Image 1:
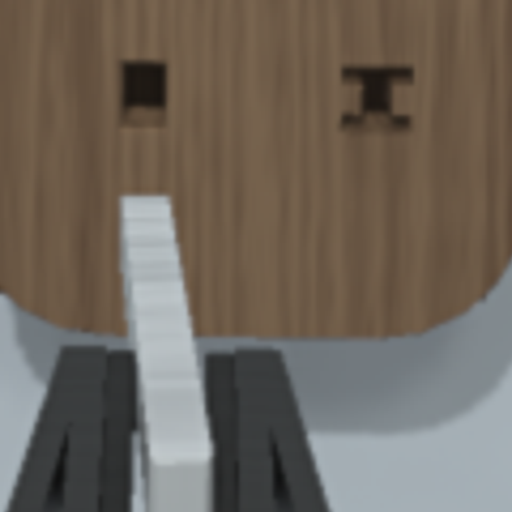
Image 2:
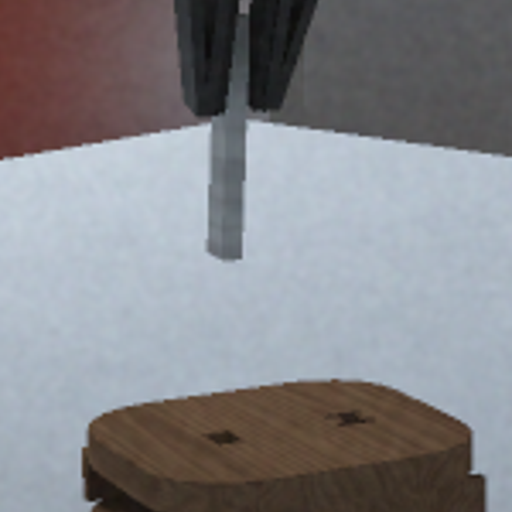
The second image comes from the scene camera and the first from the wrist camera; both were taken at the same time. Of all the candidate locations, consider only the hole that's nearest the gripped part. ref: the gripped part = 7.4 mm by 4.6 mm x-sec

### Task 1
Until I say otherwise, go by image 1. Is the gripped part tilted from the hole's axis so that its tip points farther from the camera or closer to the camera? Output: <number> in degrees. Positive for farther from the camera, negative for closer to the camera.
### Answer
1

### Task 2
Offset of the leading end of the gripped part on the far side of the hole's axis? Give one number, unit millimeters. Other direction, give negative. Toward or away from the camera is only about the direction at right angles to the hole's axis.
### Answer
0.3

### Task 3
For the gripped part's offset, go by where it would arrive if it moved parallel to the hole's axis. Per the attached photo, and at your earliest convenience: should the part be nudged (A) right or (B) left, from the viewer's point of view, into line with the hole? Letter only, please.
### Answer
B

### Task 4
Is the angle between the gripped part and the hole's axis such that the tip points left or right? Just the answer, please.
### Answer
left
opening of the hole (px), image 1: x=143, y=96
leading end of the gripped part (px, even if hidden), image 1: x=144, y=228
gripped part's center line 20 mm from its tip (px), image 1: x=156, y=319
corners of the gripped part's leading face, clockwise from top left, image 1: x=127, y=199, x=162, y=198, x=162, y=258, x=126, y=258
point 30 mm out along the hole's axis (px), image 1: x=137, y=195
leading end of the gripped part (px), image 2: x=224, y=257
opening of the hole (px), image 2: x=224, y=437
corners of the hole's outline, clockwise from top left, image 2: x=204, y=434, x=229, y=430, x=245, y=440, x=220, y=444
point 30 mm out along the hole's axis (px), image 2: x=220, y=294
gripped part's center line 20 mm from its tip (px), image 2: x=227, y=159
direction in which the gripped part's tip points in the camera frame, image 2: [-0.04, 0.99, 0.15]
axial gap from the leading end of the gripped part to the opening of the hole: 37.6 mm
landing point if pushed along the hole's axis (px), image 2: x=229, y=437
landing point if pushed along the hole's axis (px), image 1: x=151, y=99
